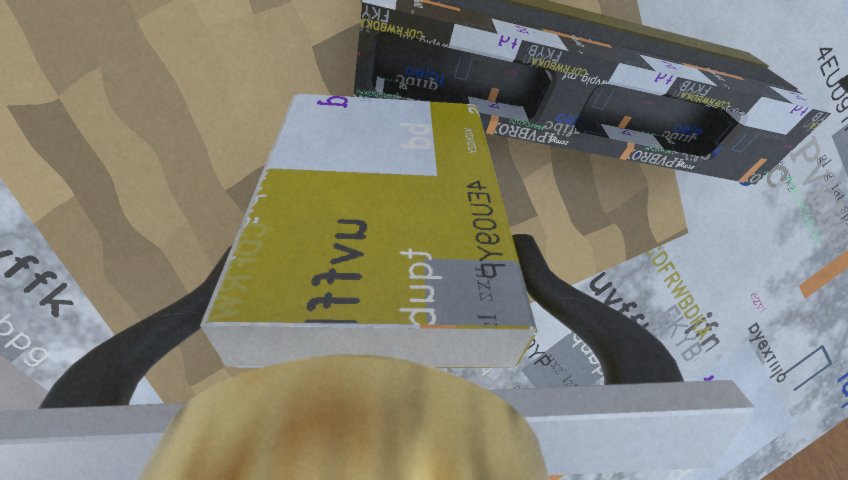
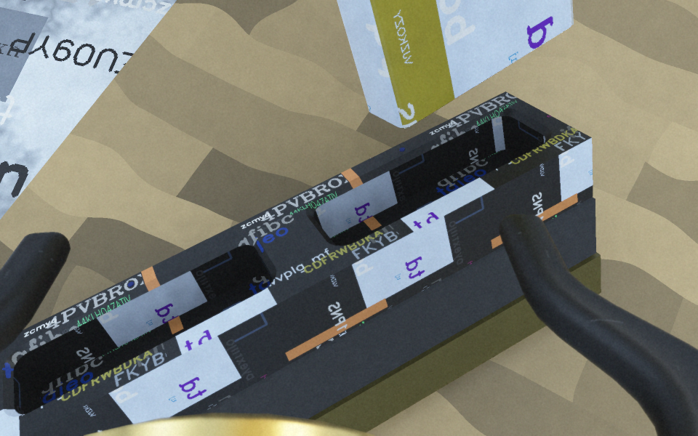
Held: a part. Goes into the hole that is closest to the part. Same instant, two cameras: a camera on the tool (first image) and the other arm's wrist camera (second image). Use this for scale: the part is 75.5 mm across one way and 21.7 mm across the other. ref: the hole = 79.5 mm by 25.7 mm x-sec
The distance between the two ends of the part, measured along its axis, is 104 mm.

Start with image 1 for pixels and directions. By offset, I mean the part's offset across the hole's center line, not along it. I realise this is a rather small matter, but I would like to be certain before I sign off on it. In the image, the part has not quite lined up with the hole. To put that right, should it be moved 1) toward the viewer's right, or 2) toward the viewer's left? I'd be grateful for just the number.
1
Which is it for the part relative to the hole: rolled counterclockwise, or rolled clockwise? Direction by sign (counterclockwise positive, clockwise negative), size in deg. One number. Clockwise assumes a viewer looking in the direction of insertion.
8
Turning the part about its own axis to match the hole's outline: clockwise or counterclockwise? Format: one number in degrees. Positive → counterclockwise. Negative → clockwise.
-8
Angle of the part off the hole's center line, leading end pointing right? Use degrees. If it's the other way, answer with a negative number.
-1
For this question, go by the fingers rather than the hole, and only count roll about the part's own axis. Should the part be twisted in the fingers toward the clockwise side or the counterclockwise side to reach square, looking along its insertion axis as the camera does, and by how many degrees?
the counterclockwise side, 6 degrees
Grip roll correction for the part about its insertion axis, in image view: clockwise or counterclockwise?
counterclockwise
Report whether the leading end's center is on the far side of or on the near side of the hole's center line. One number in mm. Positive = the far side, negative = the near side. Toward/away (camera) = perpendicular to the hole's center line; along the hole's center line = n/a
6.3
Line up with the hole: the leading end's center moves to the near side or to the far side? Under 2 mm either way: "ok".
Near side
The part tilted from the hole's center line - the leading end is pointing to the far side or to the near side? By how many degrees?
0°
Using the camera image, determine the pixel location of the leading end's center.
(387, 122)
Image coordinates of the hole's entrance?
(462, 83)
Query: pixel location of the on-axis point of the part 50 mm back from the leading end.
(383, 200)
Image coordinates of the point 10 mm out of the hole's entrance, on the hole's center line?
(464, 93)
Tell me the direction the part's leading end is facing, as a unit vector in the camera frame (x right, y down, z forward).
[-0.03, -0.73, 0.69]
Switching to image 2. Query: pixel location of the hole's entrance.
(428, 171)
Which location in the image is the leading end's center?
(472, 67)
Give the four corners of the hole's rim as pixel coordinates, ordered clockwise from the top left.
(306, 206), (504, 108), (552, 135), (338, 246)
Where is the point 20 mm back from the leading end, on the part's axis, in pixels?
(462, 11)
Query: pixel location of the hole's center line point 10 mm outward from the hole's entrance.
(423, 146)
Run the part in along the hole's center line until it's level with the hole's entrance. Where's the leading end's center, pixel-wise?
(479, 116)
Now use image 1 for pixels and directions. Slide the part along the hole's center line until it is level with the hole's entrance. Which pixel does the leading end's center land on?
(389, 100)
